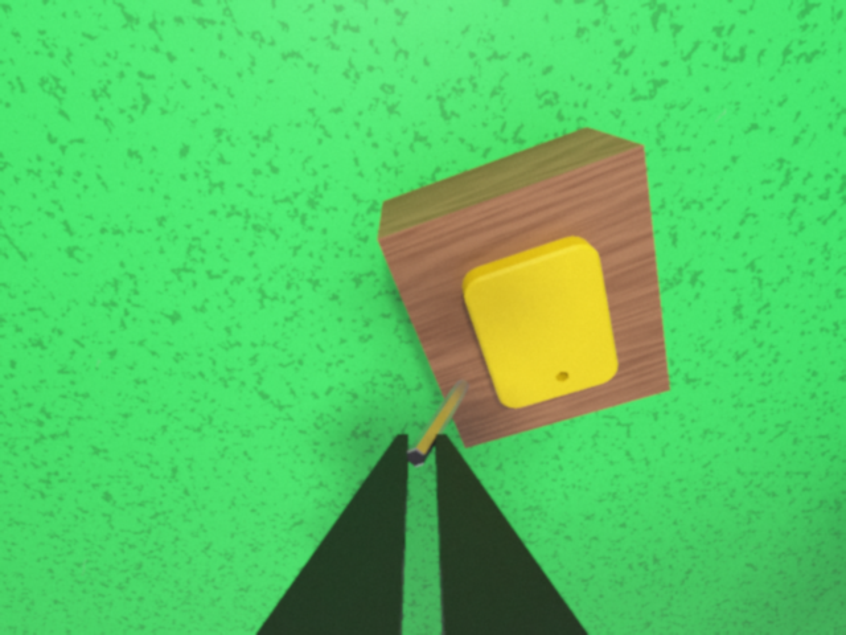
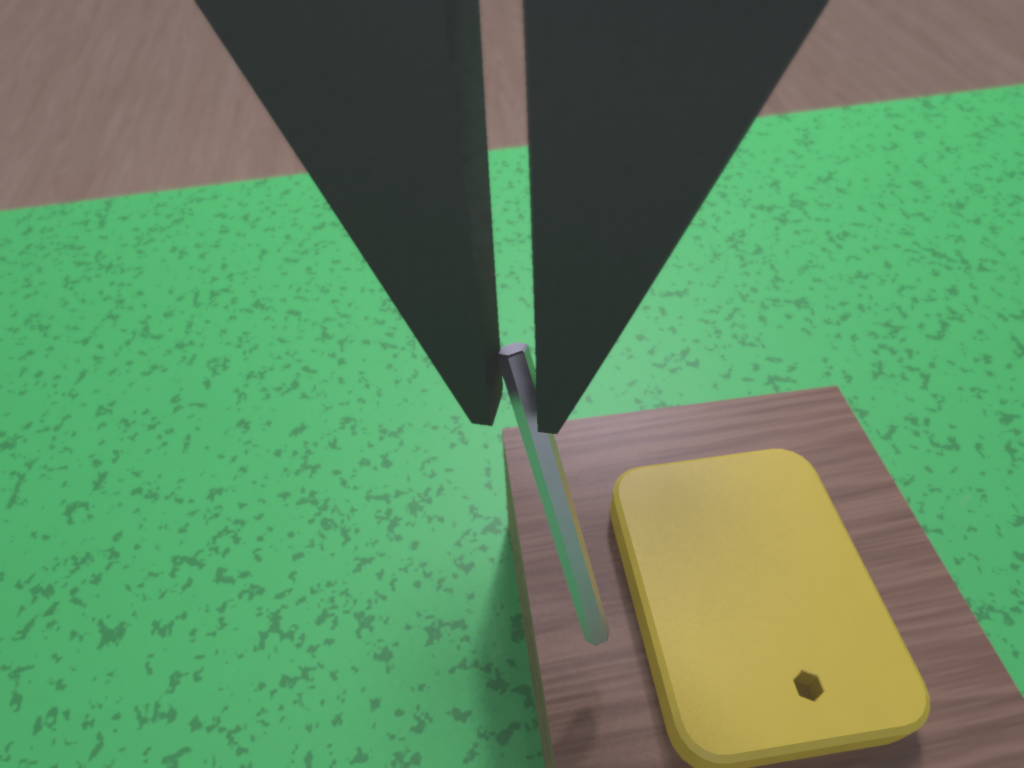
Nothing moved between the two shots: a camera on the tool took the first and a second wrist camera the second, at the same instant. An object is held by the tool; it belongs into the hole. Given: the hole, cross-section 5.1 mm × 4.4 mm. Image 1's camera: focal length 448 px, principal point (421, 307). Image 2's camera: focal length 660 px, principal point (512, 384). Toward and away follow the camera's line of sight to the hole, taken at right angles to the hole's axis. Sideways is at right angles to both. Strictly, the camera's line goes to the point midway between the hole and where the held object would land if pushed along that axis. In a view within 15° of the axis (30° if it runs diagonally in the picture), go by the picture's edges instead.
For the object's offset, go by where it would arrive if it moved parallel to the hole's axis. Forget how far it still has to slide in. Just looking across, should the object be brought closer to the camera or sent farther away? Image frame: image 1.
farther away
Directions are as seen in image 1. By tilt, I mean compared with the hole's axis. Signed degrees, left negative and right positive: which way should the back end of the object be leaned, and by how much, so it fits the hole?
+10.0°
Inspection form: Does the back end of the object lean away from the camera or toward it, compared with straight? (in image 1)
The back end leans 25.5° toward the camera.
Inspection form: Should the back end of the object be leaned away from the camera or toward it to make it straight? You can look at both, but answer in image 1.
The back end should be leaned 25.5° away from the camera.
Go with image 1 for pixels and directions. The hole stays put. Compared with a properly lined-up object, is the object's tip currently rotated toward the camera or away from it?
The tip is rotated 25.5° away from the camera.
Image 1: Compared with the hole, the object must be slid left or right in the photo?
Right
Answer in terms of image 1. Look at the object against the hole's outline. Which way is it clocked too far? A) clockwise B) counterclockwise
A
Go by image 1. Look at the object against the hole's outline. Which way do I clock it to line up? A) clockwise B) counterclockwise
B
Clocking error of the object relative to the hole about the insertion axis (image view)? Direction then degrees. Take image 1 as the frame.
CW 19.5 deg
